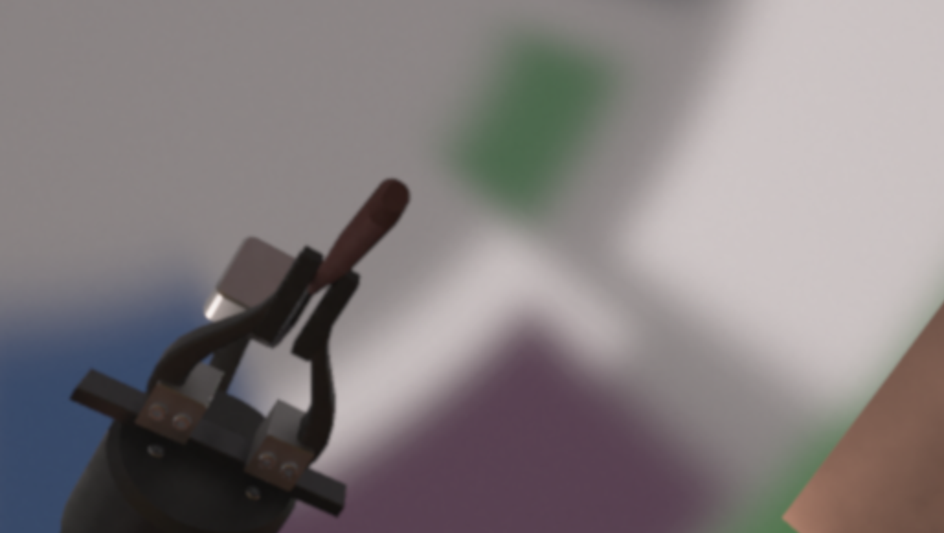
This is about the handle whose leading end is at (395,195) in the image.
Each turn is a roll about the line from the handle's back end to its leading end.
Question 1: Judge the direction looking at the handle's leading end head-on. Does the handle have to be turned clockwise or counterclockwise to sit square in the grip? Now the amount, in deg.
Counterclockwise, 4 degrees
